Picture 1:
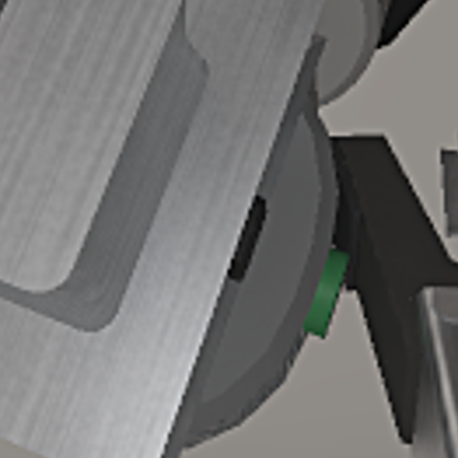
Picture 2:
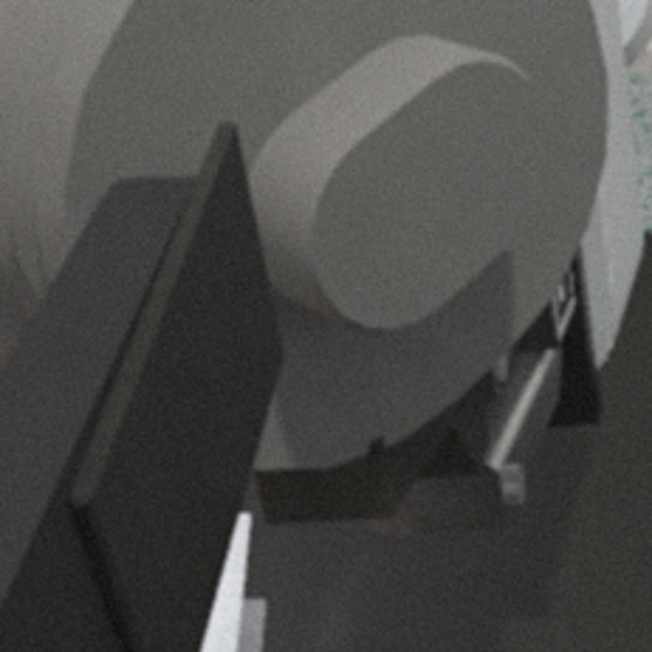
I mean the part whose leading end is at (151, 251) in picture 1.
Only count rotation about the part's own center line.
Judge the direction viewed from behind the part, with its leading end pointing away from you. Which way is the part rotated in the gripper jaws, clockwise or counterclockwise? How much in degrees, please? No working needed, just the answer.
clockwise, 23°

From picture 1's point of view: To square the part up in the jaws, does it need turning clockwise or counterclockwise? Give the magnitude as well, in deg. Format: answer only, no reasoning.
counterclockwise, 23°

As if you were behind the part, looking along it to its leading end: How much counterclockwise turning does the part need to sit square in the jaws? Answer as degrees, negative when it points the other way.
+23

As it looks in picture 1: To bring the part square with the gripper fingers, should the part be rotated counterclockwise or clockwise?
counterclockwise
